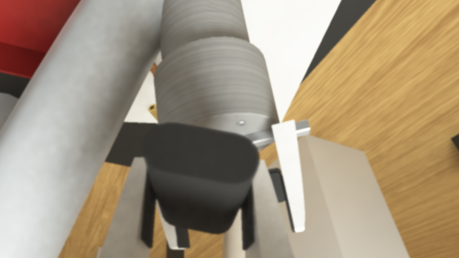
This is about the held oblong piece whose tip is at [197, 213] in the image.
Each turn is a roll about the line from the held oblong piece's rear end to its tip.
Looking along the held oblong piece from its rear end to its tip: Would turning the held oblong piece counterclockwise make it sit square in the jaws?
yes
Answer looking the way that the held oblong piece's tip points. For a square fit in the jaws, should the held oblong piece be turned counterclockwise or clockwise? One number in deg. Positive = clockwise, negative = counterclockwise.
-10
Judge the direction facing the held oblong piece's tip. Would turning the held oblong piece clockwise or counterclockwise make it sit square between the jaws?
clockwise
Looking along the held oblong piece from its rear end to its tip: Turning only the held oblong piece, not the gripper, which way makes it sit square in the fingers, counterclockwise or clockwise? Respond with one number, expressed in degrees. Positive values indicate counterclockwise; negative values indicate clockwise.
10
